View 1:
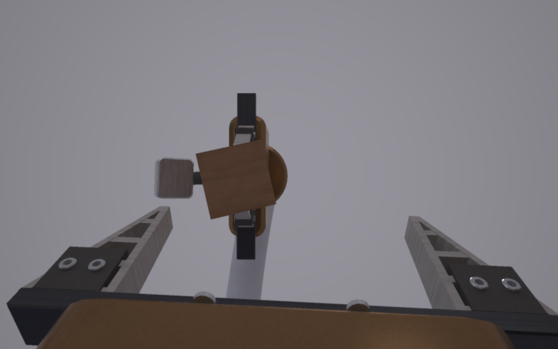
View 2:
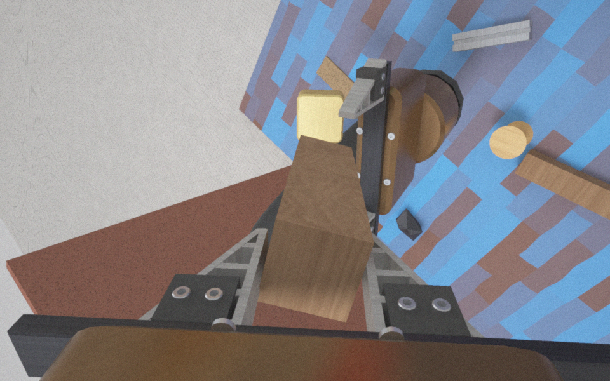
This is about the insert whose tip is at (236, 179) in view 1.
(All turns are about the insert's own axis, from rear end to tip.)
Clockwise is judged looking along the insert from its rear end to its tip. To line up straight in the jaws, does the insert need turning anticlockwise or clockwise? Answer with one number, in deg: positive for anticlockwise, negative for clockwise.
+13

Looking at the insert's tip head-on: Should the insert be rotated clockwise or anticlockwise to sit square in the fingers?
Clockwise

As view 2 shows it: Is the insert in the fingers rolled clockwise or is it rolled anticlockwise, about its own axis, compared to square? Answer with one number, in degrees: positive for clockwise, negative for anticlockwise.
+13

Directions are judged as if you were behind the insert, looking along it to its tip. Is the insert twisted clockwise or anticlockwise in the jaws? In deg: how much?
Clockwise, 13 degrees
